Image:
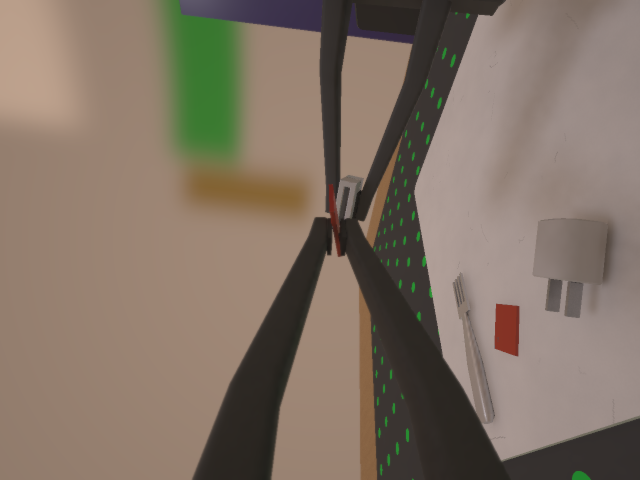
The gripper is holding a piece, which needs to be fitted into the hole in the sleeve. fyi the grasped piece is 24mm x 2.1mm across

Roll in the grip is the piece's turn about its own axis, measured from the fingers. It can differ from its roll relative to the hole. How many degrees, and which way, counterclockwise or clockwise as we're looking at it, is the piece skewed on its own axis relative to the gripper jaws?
13 degrees counterclockwise
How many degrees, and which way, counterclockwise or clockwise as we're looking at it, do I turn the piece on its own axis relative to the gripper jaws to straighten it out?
13 degrees clockwise
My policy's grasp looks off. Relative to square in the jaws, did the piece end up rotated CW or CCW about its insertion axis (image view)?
CCW
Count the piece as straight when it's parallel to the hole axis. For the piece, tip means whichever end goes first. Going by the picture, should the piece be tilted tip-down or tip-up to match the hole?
tip-down
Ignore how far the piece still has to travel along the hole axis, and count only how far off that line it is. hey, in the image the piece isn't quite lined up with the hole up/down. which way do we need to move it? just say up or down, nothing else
down
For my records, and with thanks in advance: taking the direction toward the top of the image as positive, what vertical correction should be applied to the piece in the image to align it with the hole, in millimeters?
-7 mm
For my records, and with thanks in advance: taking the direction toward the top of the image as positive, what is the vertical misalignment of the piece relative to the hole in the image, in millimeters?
+7 mm
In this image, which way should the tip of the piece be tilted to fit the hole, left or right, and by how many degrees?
Right, 16 degrees
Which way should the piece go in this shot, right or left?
It should go left.
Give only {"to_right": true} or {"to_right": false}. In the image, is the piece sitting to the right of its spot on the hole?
{"to_right": true}
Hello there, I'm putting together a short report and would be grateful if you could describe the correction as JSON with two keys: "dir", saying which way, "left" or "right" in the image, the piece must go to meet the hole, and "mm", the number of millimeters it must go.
{"dir": "left", "mm": 1}
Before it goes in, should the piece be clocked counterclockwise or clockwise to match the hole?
clockwise
